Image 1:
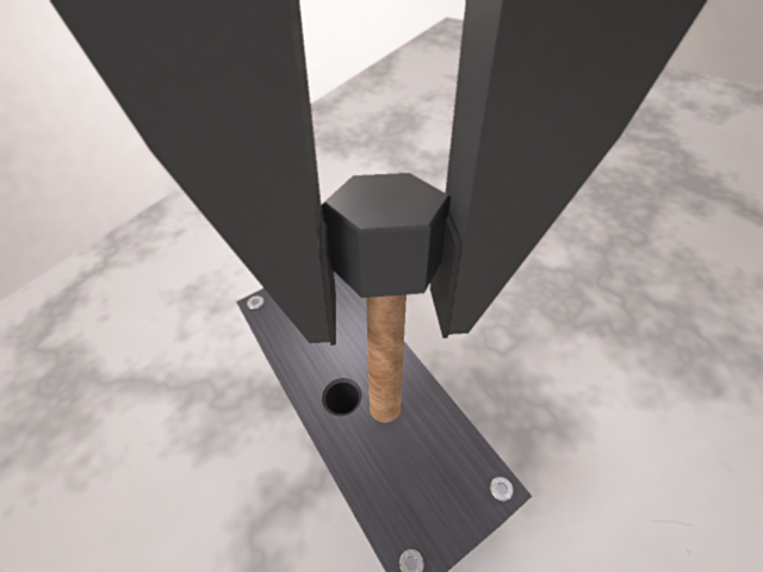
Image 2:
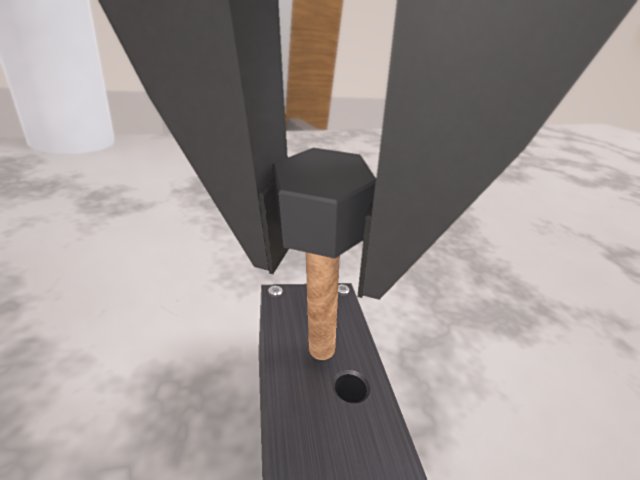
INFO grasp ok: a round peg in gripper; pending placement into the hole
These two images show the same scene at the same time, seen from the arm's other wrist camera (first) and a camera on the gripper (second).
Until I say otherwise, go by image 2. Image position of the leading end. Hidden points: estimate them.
(322, 349)
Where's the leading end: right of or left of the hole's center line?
Left
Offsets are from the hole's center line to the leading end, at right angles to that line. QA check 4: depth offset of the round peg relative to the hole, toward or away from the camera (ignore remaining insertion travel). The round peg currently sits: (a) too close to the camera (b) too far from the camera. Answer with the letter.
b
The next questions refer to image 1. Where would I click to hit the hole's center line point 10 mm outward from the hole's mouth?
(337, 381)
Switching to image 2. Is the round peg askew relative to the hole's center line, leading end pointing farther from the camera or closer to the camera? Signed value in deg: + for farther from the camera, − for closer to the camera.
10
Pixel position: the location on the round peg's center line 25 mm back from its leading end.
(322, 299)
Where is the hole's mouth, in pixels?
(351, 385)
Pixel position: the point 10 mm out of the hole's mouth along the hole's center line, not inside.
(356, 364)
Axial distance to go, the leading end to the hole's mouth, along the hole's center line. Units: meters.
0.0036 m
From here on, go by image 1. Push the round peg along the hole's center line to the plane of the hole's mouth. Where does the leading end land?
(385, 414)
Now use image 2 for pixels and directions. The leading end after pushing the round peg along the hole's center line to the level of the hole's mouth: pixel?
(320, 356)
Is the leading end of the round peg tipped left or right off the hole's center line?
Right
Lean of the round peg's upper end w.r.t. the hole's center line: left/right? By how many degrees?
5° left
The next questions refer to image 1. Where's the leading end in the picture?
(385, 409)
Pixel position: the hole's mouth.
(341, 396)
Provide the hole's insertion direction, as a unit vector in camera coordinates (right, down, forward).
[0.04, 0.62, 0.78]
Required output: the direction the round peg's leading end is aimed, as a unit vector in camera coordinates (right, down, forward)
[0.00, 0.76, 0.65]
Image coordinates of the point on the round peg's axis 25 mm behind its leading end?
(385, 351)
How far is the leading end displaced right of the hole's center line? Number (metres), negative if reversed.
0.0115
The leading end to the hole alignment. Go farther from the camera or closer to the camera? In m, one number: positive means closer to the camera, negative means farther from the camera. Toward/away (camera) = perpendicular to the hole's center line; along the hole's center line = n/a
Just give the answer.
-0.0082
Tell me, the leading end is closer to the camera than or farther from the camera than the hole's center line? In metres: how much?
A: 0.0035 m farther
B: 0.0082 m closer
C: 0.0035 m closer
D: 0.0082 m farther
B
